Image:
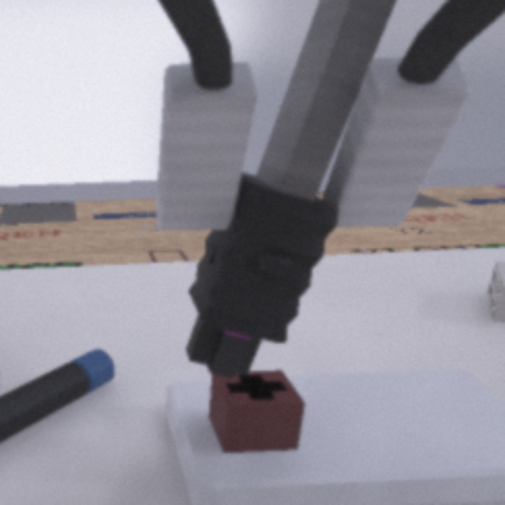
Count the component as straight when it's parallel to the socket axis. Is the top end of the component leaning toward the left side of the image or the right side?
Right side

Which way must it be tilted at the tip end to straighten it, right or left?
right

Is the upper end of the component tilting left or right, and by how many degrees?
Right, 16 degrees

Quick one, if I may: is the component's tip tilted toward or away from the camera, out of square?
Toward

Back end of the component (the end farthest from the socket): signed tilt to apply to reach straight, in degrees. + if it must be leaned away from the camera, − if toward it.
-5°

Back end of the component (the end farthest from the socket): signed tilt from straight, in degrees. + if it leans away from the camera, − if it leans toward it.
5°

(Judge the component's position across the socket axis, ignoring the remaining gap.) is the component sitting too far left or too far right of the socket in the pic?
too far left

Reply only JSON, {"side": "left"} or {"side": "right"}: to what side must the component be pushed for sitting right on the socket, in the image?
{"side": "right"}

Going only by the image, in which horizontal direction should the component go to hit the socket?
Rightward

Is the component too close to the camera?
Yes.
